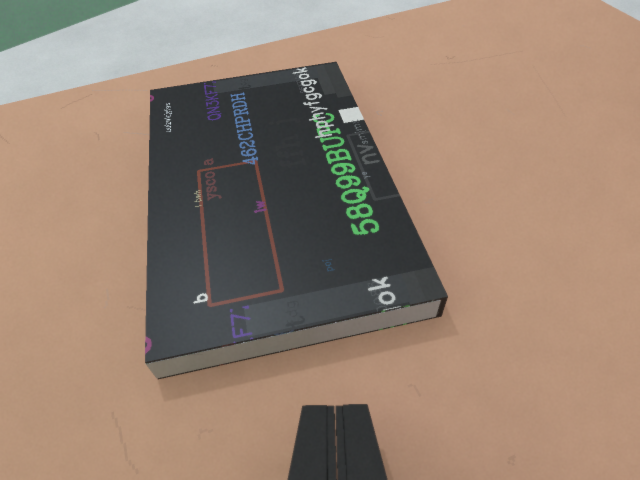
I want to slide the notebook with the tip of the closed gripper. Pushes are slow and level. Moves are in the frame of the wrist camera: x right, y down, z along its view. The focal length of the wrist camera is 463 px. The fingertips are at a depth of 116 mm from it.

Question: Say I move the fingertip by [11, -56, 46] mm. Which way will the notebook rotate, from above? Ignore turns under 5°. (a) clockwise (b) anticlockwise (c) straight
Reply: b

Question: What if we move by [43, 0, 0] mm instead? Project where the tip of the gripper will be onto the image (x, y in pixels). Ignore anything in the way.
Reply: [506, 430]
